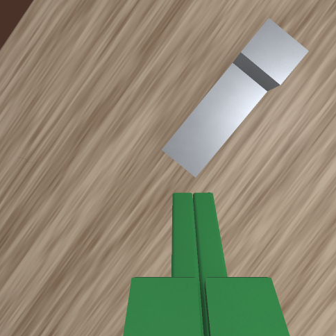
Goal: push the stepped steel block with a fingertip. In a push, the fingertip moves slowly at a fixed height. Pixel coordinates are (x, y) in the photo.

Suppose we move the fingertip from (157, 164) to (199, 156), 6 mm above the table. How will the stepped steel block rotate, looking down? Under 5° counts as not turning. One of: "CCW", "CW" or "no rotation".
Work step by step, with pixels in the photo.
In the photo, it goes mostly right.
The center of mass is at (238, 91).
The push's line passes below the center of mass.
Pushing right, below the center of mass, turns it counterclockwise.
Answer: CCW
